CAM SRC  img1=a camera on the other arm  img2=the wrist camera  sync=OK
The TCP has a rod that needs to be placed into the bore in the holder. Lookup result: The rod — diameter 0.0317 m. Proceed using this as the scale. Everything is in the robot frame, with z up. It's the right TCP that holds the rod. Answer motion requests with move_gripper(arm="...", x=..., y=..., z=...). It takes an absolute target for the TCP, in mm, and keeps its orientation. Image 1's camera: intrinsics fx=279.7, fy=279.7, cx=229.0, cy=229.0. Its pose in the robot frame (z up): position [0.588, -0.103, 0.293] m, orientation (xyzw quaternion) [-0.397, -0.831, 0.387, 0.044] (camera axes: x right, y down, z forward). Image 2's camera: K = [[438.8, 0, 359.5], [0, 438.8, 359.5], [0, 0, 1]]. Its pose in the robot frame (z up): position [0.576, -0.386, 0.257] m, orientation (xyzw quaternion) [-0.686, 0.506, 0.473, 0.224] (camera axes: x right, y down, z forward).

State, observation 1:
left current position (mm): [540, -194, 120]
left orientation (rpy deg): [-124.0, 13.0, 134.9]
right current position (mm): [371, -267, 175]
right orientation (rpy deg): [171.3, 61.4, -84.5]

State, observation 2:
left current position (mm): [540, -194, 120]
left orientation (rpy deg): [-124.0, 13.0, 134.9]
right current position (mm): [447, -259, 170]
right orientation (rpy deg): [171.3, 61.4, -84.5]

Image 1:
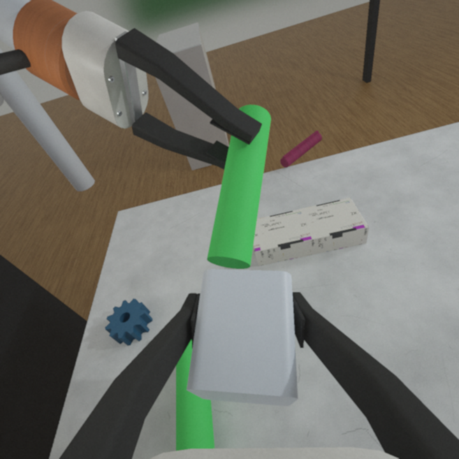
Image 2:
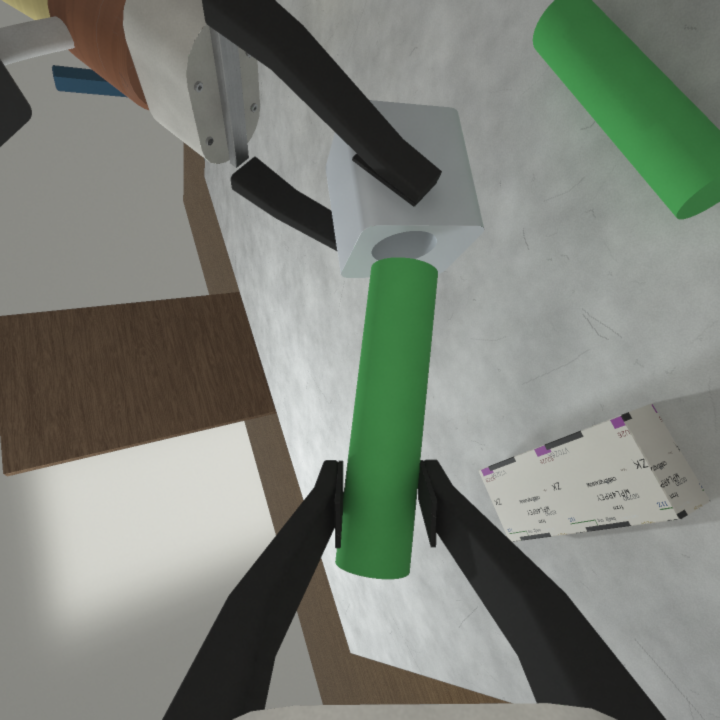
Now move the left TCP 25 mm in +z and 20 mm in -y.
move_gripper(arm="left", x=540, y=-214, z=145)

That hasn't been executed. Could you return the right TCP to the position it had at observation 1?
move_gripper(arm="right", x=371, y=-267, z=175)
